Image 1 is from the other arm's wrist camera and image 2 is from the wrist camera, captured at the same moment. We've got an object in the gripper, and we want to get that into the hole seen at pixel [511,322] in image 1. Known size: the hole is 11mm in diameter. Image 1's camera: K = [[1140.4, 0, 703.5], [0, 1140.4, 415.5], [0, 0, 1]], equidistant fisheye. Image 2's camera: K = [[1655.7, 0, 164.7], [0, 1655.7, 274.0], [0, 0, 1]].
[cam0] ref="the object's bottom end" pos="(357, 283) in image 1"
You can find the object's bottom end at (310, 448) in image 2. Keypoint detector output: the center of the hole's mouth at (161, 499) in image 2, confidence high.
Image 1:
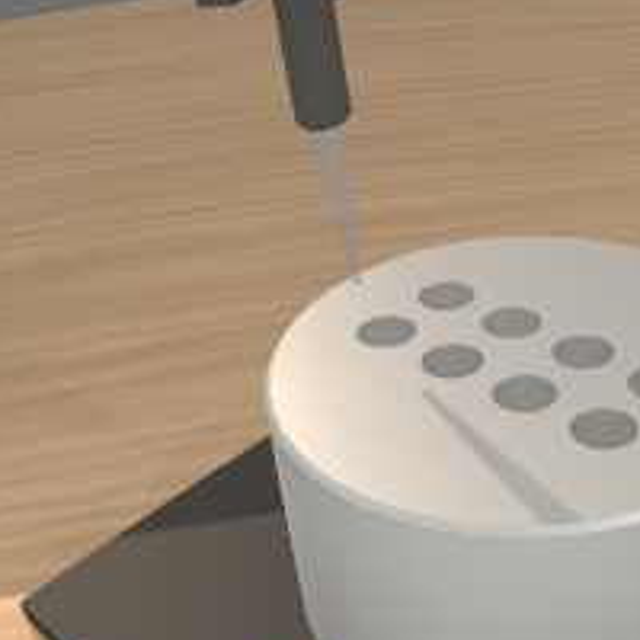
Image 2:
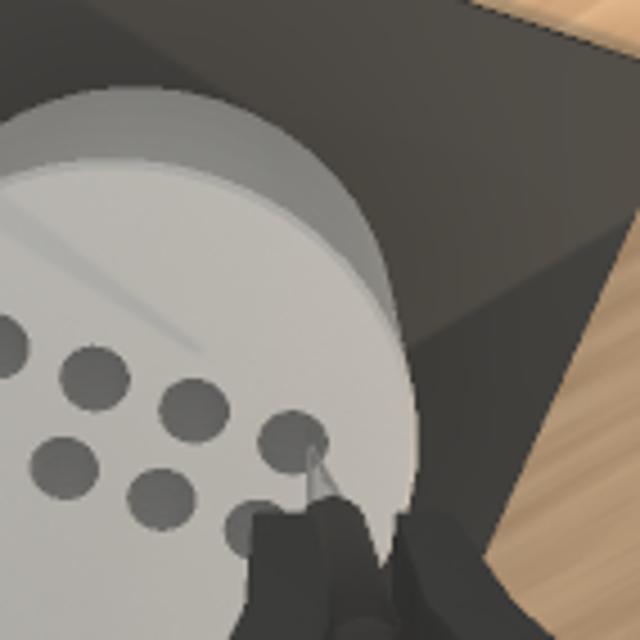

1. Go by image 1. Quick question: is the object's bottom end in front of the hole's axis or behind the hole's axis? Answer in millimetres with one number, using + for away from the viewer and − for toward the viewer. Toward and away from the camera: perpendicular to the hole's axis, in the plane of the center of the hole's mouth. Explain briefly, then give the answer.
Image 1: leading end at (357, 283), hole at (511, 322)
Image 2: leading end at (310, 448), hole at (161, 499)
Let g be the gap along the axis, d the offset away from image 1's camera, and s the offset to the right in image 1
s ≈ -27.0 mm
In image 1 it looks 7.5 mm out along the axis: 0.86 g + 0.51 d + 0.04 s = 7.5
In image 2 it looks 20.8 mm across the axis (right is positive): 0.55 d - 0.84 s = 20.8
Solving: g = 12.0 mm, d = -3.4 mm
Answer: -3.4
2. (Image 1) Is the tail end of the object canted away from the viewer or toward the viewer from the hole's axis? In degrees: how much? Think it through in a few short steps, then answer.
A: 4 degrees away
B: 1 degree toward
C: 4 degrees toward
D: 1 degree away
If it were straight, the object would be seen about 62° from end-on
It's seen about 58° from end-on
Its tail end leans 62 - 58 = 4° toward the viewer, so its leading end points away from the viewer
Answer: C
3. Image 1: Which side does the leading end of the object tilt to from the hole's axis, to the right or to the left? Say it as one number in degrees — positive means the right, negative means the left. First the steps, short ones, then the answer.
Leading end at (357, 283)
30 mm back along its center line: (325, 126)
If it were straight, that would be at (344, 119)
The difference has a component of 18.1 px to the left
At about 6.21 px/mm, that's 18.1 / 6.21 = 2.9 mm
Its tail end leans asin(2.9 / 30) = 6° that way, so its leading end points to the right
Answer: +6
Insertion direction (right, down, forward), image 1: [-0.07, 0.81, 0.58]
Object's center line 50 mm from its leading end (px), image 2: (346, 587)
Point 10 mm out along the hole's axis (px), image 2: (157, 529)
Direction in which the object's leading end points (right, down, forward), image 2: [0.00, -0.22, 0.97]
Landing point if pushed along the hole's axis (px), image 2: (308, 415)
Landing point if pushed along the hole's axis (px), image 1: (363, 342)
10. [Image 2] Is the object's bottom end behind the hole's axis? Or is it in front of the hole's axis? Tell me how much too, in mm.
In front, 15.5 mm
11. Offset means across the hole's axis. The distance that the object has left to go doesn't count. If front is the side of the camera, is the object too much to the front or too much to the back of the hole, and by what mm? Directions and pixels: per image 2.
Too much to the front, 15.5 mm.
